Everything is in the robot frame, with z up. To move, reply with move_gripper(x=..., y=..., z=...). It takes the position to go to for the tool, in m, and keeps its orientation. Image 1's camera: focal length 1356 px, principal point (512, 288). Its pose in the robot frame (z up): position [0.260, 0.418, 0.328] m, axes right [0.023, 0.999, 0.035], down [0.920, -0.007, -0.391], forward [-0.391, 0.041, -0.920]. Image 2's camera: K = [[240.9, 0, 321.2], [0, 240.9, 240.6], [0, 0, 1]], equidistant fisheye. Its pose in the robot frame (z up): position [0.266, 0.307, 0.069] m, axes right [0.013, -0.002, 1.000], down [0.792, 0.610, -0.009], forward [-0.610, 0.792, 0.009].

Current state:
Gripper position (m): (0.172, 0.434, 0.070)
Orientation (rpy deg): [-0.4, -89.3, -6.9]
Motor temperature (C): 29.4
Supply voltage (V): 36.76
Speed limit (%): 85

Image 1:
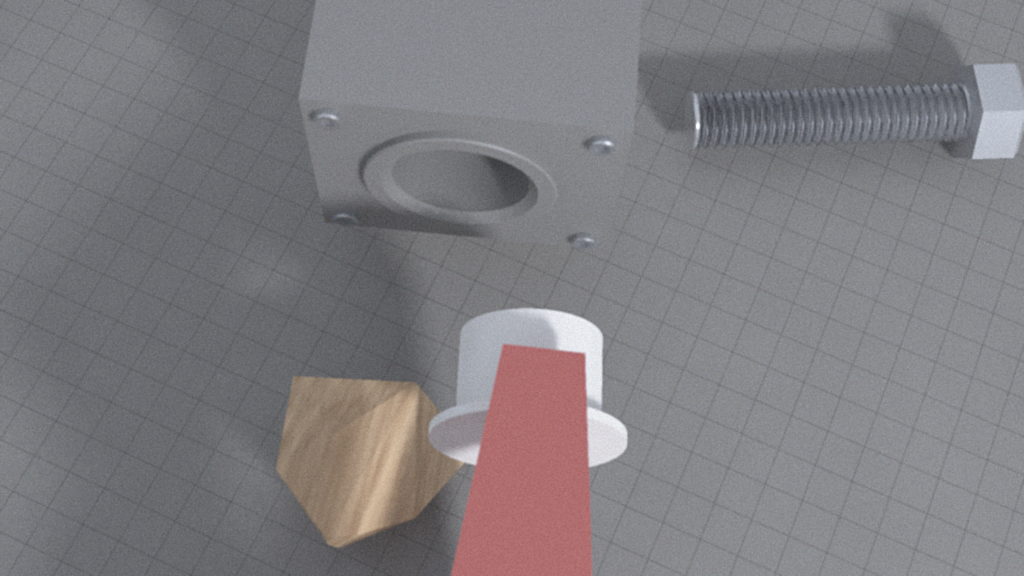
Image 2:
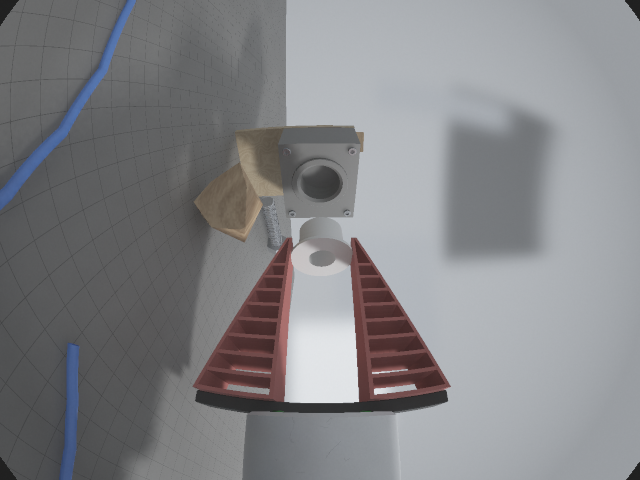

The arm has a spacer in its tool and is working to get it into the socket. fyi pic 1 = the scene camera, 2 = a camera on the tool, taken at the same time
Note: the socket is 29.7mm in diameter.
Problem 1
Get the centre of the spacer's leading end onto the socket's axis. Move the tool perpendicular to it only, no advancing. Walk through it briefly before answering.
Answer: Now at (0.172, 0.434, 0.070)
Move by (-0.002, -0.018, 0.000)
x: 0.172 - 0.002 = 0.170
y: 0.434 - 0.018 = 0.416
z: 0.070 + 0.000 = 0.070
So: move_gripper(x=0.170, y=0.416, z=0.070)
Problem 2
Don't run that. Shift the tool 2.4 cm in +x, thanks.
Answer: move_gripper(x=0.196, y=0.434, z=0.070)
